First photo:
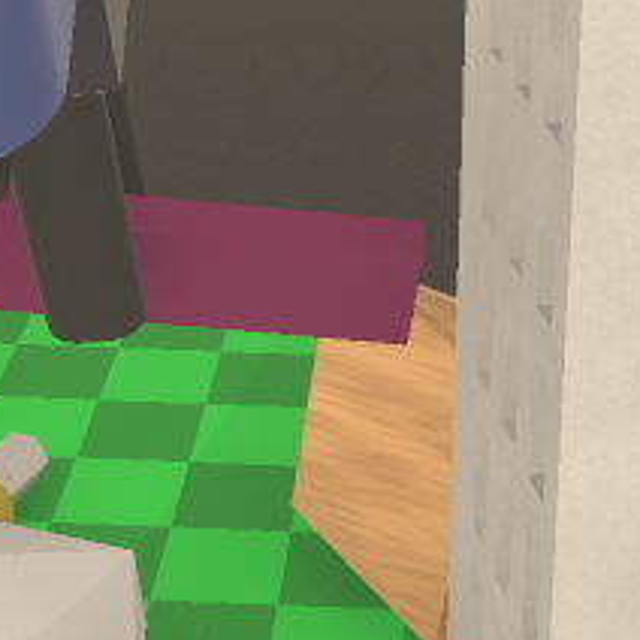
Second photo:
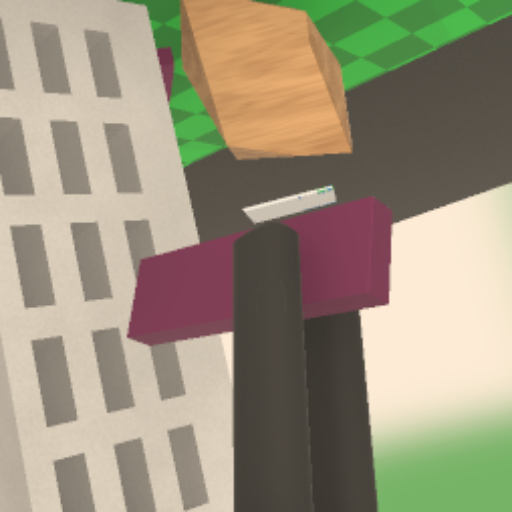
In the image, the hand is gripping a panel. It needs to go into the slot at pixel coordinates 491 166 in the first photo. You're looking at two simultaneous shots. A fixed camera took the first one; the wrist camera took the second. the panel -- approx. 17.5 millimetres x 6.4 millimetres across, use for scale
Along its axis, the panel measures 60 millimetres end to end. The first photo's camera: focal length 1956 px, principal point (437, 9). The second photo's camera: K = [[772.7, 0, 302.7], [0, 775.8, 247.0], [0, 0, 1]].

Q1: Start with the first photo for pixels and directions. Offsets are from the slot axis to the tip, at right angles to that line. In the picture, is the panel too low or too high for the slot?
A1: It's too low in the picture.
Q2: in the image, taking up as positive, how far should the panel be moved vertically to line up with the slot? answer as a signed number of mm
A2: +15.0 mm
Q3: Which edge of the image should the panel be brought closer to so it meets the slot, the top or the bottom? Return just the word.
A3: top
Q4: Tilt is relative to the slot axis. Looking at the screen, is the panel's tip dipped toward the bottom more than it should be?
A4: Yes
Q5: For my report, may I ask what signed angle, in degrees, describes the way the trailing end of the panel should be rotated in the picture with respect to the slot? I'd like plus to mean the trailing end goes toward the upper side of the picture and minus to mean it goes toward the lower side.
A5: -9.5°
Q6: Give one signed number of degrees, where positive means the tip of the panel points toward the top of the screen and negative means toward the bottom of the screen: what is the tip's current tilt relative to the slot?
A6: -9.5
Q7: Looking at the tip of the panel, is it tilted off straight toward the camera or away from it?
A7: Toward
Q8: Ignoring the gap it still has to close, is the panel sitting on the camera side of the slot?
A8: Yes
